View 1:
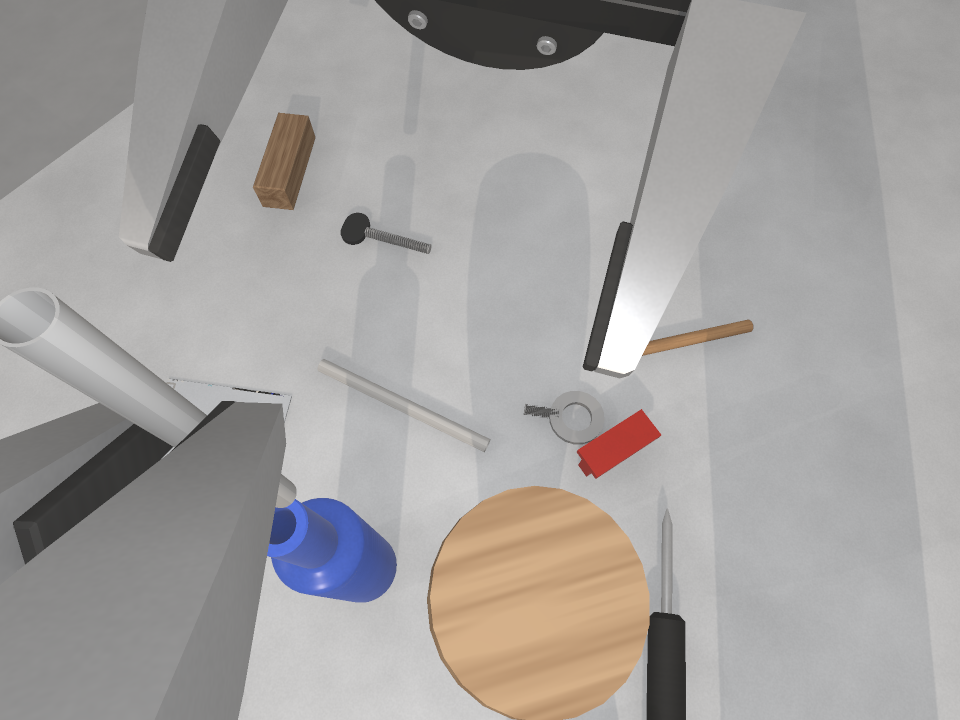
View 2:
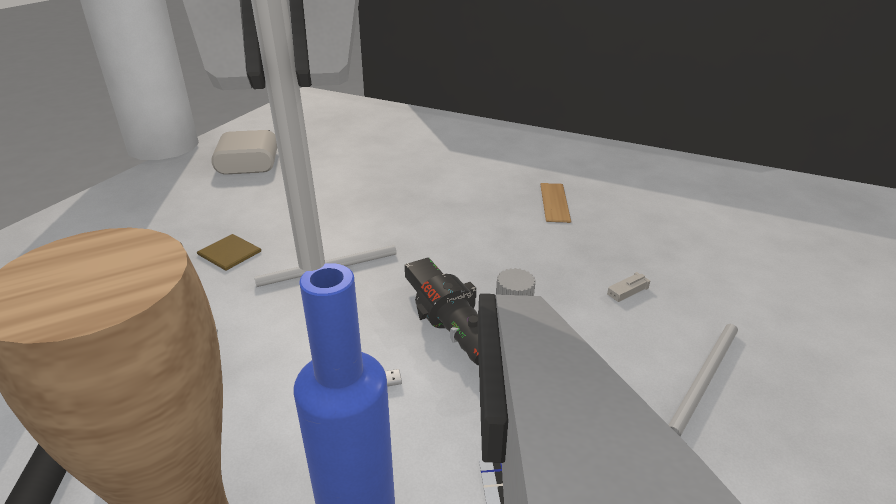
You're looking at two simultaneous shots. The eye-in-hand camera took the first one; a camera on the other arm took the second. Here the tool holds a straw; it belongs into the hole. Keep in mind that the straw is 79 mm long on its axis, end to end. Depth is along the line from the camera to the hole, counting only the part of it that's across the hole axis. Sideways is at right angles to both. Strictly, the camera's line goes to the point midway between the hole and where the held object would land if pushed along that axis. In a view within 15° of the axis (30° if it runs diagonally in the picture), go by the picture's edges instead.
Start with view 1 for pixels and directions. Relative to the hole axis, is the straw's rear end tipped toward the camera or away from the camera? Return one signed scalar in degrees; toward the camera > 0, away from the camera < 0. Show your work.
Leading end at [282, 493]
50 mm back along its center line: [174, 419]
If it were straight, that would be at [169, 419]
The difference has a component of 4.2 px toward the camera
At about 7.0 px/mm, that's 4.2 / 7.0 = 0.6 mm
Its rear end leans asin(0.6 / 50) = 1° that way, so its leading end points away from the camera
=> 1
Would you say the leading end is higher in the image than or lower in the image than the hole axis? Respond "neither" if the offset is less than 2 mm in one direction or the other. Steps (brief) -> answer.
Leading end at [282, 493], hole at [277, 525]
Gap along the axis ≈ 8.3 mm
Pushed straight in, it lands at [293, 501]
Its miss has a component of 29.0 px up in the image
Scale that way ≈ 4.94 px/mm
Offset = 29.0 / 4.94 = 5.9 mm
=> Higher
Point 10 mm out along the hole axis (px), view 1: [262, 517]
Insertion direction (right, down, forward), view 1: [0.00, 0.40, 0.92]
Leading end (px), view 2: [311, 263]
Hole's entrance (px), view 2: [326, 277]
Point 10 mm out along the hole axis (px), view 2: [322, 242]
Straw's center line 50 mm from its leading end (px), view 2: [273, 30]
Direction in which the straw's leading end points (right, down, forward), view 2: [0.00, 0.83, 0.55]
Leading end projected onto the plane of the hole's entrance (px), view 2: [316, 292]
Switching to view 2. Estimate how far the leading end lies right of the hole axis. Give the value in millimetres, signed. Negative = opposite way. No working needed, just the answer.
-2.9
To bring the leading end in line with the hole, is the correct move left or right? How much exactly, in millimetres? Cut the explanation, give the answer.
Right, 2.9 mm
